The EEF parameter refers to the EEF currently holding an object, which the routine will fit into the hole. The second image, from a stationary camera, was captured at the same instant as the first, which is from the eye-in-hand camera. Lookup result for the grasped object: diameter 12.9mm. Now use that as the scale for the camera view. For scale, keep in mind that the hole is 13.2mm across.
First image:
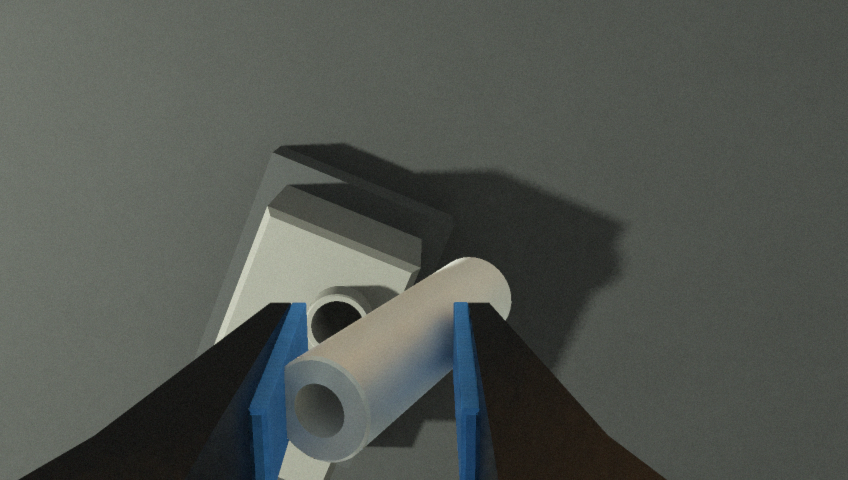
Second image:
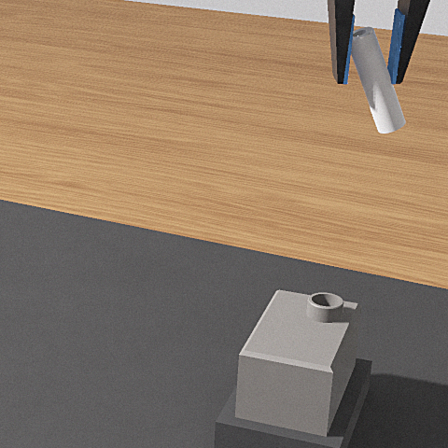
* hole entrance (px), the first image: (337, 326)
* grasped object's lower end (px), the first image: (473, 296)
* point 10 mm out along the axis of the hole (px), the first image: (333, 339)
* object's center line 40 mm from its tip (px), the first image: (352, 386)
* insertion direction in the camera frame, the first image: [0.01, -0.22, 0.97]
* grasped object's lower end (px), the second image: (391, 126)
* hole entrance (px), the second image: (325, 300)
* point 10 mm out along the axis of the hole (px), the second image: (327, 280)
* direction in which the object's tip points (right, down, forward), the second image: [0.41, 0.82, 0.40]
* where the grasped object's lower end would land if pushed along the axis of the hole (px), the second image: (374, 272)
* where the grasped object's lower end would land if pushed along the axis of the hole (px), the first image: (458, 207)

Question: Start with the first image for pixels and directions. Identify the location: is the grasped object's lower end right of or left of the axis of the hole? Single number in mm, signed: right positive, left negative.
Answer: 29.7

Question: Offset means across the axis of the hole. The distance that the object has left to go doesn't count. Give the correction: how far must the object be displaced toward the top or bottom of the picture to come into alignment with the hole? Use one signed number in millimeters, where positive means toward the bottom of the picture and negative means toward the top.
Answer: +30.1 mm

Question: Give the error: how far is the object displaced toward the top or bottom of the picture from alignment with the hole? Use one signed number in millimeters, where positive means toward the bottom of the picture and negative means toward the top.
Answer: -30.1 mm

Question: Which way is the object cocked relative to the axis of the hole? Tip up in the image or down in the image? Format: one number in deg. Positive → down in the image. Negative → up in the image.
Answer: -1

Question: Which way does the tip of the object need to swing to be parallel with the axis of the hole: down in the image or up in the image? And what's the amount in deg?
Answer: down, 1 deg

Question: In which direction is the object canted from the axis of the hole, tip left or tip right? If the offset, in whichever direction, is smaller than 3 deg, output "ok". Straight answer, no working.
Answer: right

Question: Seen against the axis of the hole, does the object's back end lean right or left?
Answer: left
